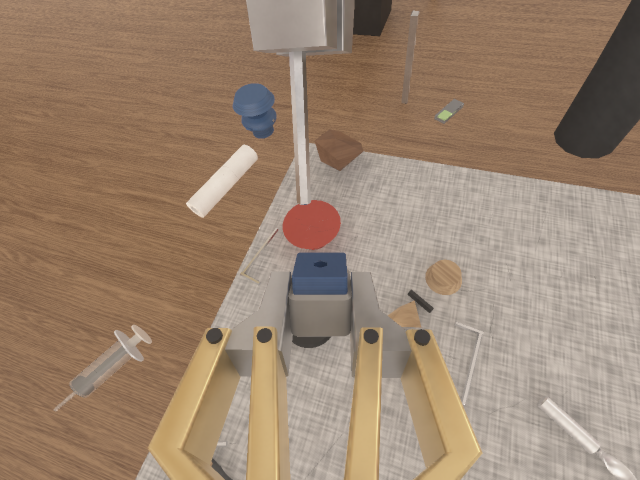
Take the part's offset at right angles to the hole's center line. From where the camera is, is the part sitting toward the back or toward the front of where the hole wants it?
back
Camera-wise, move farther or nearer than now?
Nearer
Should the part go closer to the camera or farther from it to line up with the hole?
Closer
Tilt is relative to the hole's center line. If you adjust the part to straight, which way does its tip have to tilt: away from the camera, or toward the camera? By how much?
Away from the camera, 2 degrees
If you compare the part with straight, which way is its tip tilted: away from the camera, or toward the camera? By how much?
Toward the camera, 2 degrees
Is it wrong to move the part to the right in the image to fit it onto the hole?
No
